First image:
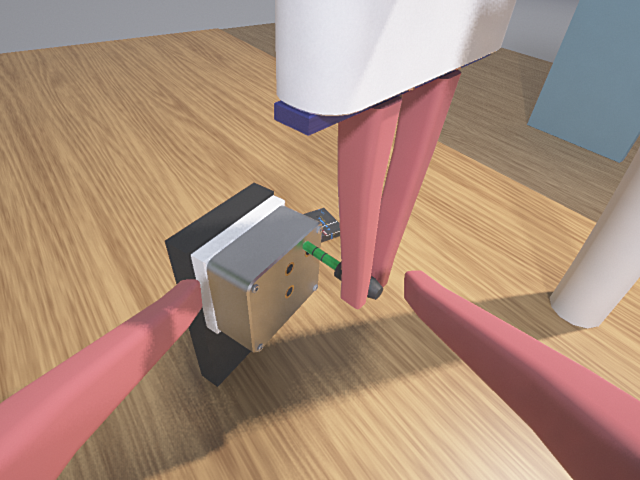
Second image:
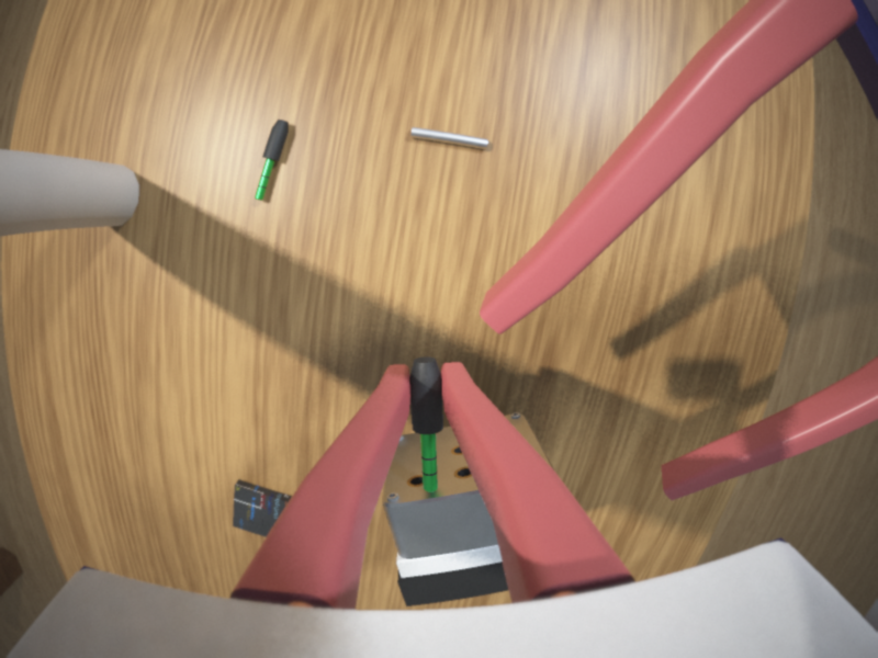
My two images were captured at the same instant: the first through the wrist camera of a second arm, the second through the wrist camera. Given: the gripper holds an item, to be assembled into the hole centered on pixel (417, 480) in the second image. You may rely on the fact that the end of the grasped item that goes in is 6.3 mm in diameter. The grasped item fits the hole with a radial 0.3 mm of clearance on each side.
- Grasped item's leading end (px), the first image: [304, 244]
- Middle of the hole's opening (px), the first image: [308, 250]
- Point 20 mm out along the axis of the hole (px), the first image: [334, 262]
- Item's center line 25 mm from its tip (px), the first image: [334, 264]
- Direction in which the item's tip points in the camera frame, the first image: [-0.73, -0.48, 0.48]
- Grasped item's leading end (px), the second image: [430, 489]
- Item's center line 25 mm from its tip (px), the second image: [428, 438]
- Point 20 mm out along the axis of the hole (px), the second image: [408, 442]
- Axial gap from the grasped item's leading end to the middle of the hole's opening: 0 mm
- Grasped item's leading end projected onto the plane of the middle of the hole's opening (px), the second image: [430, 490]
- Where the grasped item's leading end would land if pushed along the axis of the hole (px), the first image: [304, 244]
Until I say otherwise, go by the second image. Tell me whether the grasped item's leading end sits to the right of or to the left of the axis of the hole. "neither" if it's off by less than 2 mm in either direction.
Right
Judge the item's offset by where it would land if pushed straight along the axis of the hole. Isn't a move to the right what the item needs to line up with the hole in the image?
No
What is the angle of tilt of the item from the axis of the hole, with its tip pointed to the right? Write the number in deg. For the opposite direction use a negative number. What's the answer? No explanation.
-9
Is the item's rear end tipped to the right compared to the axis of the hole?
Yes
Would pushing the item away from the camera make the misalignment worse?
No
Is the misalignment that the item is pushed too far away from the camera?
No
